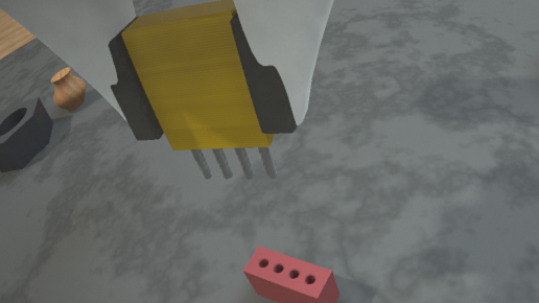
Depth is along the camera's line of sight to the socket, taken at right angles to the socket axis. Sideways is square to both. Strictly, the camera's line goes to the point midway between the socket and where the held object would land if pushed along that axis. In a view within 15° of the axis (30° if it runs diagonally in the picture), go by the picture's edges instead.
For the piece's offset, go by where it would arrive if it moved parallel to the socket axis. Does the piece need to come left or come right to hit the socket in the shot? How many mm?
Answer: Right, 1.0 mm
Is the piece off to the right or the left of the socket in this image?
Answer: The left
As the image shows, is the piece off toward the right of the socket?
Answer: No
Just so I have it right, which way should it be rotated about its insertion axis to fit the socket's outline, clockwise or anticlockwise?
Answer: Clockwise
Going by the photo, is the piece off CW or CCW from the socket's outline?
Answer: It's off 17° CCW.
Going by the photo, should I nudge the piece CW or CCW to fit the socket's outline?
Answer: Nudge it 17° CW.
